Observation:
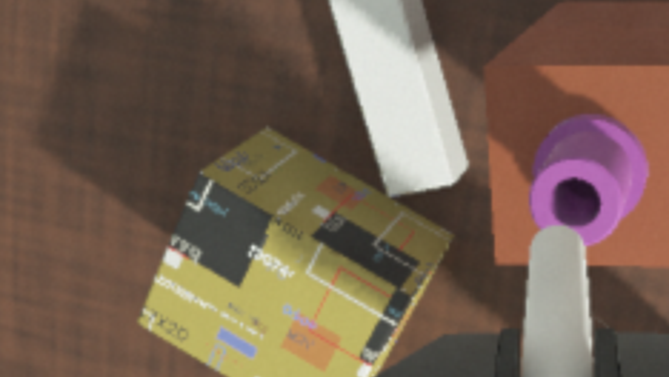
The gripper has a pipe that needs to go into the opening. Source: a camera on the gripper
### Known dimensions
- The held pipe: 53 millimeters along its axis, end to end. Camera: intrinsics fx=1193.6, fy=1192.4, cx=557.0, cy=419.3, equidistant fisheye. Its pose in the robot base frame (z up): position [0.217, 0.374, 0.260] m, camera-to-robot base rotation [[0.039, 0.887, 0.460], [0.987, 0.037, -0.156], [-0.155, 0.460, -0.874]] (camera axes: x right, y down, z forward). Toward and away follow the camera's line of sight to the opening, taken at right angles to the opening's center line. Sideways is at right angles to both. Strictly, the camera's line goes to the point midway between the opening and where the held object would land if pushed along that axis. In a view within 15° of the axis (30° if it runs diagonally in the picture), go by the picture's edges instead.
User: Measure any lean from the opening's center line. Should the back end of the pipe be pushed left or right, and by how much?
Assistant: Left, 7°
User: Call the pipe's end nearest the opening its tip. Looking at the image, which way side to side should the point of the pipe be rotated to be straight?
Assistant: Right
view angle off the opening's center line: 19 degrees
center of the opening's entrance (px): (575, 202)
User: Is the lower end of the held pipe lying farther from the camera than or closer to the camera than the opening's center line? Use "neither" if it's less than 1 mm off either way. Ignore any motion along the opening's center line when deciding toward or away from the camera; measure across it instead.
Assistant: neither
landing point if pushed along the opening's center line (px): (579, 205)
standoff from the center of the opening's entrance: 20.0 mm
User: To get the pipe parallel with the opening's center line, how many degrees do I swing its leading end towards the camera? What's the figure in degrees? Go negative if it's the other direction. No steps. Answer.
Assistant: 6
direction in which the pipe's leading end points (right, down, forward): [0.00, -0.42, 0.91]
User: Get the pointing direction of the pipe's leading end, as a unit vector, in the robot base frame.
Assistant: [0.04, -0.16, -0.99]
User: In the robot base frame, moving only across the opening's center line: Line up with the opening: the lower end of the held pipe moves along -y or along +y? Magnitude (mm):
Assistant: -y, 0.6 mm
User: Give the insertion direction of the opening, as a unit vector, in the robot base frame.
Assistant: [0.00, 0.00, -1.00]
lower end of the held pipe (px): (557, 251)
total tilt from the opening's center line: 9 degrees
